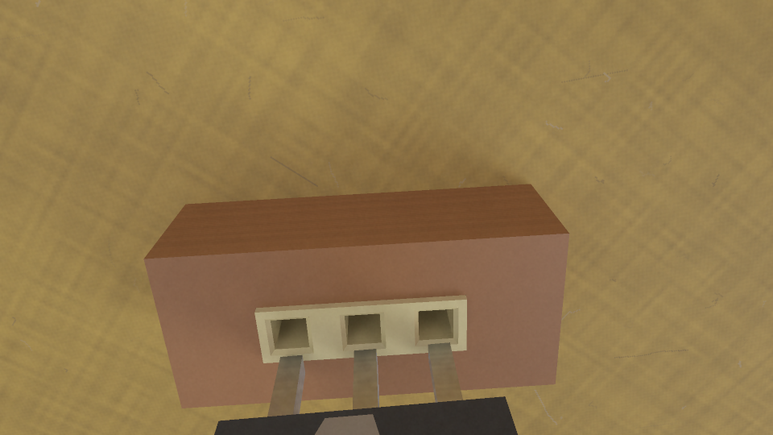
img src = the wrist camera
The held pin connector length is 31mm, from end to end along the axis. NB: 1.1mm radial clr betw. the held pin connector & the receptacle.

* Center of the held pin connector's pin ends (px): [366, 358]
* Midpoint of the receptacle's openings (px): [363, 332]
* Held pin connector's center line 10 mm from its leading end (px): [366, 401]
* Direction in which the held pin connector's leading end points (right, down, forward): [-0.04, -0.41, 0.91]
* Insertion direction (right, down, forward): [-0.04, -0.41, 0.91]
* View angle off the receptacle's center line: 35°
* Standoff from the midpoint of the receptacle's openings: 1.7 mm
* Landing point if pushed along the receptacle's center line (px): [366, 352]

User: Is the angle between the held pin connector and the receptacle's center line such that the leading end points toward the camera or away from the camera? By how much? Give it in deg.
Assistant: 0°

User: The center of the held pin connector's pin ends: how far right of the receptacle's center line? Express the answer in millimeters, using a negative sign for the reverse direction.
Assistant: +0.5

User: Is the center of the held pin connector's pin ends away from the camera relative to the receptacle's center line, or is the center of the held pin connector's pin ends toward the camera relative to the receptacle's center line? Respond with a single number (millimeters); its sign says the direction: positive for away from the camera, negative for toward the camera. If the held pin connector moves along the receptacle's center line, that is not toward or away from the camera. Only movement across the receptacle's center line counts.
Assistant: +4.0

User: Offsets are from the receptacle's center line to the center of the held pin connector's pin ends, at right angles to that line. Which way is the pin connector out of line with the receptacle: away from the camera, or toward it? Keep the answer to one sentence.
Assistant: It is out of line away from the camera.

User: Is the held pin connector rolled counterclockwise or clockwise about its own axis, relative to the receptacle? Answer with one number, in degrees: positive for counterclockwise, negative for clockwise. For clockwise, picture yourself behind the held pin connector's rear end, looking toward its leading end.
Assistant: +1

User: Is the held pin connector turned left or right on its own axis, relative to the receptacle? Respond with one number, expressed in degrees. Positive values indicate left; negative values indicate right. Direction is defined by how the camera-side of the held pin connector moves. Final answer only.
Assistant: +1

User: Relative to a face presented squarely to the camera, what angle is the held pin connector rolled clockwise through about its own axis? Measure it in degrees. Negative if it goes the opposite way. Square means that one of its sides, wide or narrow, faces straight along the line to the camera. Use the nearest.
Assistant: -5
